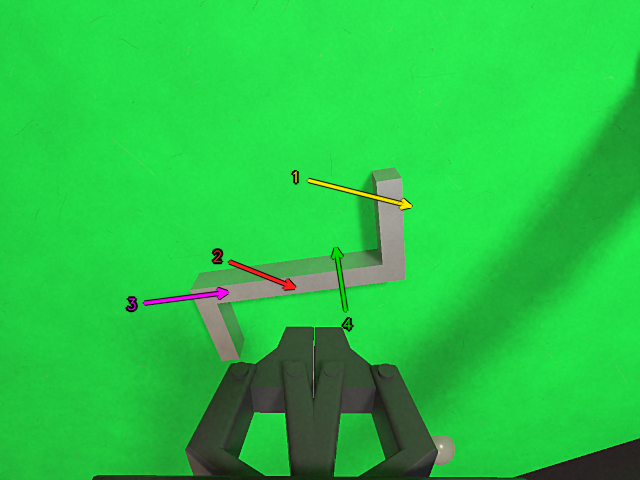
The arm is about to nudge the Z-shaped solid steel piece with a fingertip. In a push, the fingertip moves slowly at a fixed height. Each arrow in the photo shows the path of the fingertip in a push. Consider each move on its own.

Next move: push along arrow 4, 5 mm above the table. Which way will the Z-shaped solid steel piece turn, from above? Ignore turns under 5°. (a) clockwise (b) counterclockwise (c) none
b

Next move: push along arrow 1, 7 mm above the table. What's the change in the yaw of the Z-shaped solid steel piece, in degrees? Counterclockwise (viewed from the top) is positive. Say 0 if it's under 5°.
-17

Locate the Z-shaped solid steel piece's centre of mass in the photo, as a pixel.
(297, 276)
